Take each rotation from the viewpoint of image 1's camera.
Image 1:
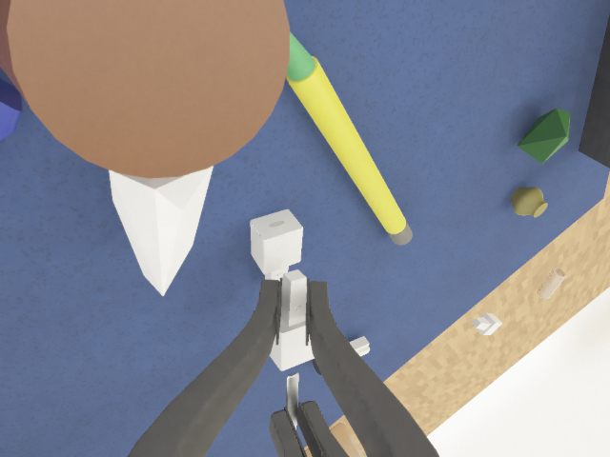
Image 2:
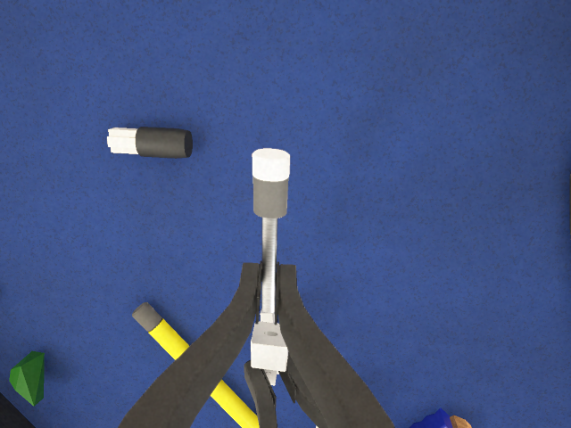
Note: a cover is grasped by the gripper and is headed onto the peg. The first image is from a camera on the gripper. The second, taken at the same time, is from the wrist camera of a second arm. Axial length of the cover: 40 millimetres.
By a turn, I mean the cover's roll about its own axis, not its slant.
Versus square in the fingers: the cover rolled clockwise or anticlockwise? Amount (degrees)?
31 degrees anticlockwise

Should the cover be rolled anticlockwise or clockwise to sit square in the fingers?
Clockwise
